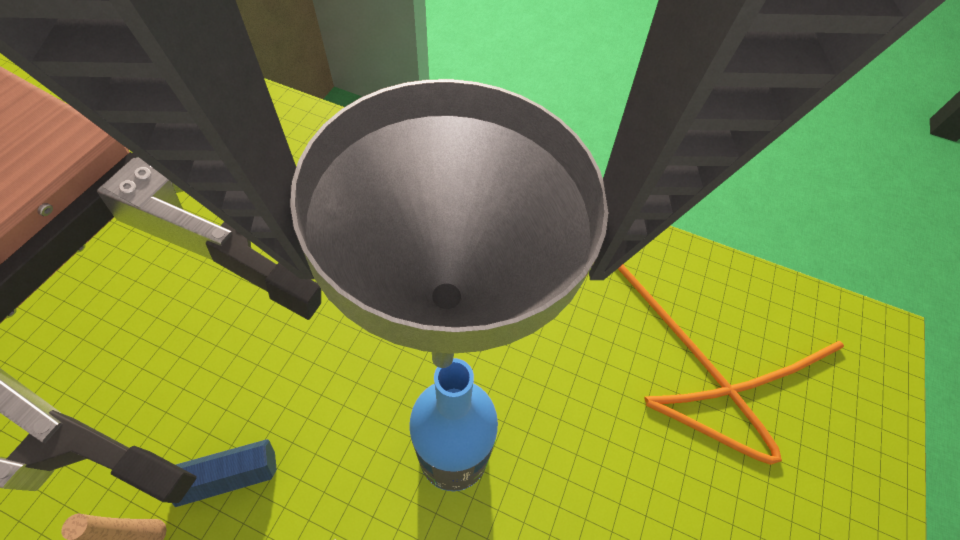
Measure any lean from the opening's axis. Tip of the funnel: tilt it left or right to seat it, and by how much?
Right by 2°

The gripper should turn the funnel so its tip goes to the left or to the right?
So the tip goes to the right.

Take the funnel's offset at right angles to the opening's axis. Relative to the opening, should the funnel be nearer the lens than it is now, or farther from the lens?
Nearer

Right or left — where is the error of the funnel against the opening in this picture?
Left

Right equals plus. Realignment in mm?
3.9 mm

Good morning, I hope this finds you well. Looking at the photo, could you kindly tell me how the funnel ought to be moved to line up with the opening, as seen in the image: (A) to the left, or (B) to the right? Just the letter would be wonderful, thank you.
B
